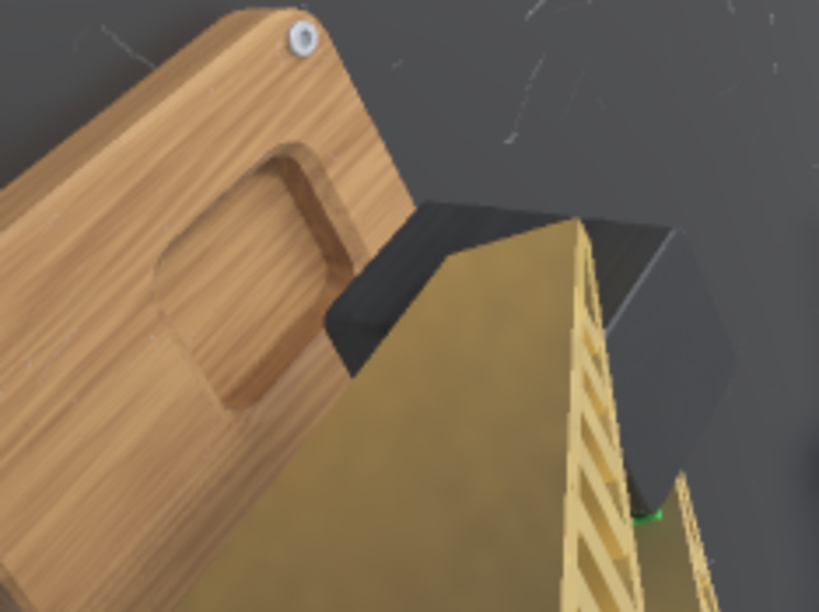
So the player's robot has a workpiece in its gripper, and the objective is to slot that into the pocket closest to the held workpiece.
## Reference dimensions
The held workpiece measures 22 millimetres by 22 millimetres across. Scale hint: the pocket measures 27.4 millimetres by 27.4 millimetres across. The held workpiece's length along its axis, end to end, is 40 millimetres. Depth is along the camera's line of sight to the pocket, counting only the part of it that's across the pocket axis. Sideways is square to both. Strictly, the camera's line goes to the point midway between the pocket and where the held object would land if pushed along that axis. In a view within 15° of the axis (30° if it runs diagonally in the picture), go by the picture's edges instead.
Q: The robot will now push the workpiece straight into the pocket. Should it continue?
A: Yes. It's lined up and straight, so push it straight in.
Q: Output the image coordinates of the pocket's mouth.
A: (271, 281)
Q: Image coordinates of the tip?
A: (410, 318)
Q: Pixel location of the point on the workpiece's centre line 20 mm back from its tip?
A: (529, 341)
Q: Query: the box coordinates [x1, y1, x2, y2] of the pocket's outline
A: [151, 141, 372, 429]
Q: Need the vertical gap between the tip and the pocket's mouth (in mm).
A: 29.0
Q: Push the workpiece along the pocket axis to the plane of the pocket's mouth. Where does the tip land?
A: (265, 290)
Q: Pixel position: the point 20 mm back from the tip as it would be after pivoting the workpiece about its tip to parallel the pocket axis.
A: (529, 341)
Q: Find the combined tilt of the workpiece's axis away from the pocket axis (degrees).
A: 0
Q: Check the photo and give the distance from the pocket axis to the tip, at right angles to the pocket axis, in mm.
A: 1.4
